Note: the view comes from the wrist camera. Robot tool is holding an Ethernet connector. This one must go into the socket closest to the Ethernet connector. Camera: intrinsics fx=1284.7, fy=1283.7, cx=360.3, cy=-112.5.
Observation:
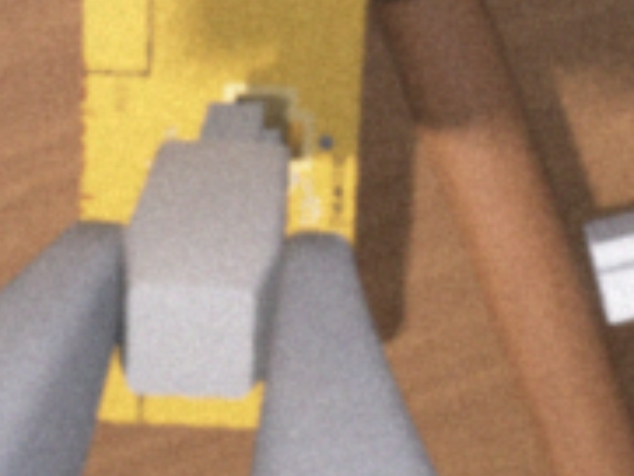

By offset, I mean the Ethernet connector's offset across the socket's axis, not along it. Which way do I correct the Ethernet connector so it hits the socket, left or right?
right

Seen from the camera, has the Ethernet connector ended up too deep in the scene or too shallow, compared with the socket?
Too shallow
